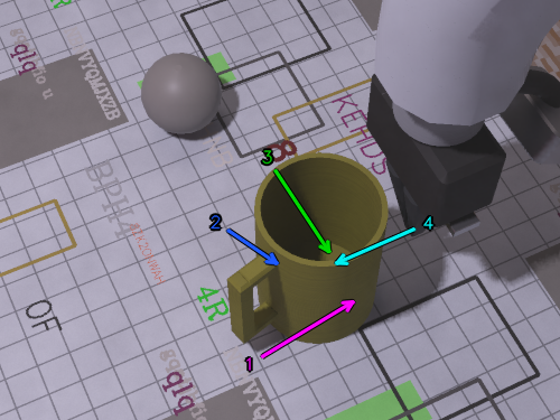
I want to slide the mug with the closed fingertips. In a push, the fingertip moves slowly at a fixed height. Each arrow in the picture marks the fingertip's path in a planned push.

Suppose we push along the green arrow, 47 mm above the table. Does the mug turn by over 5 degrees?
Yes.
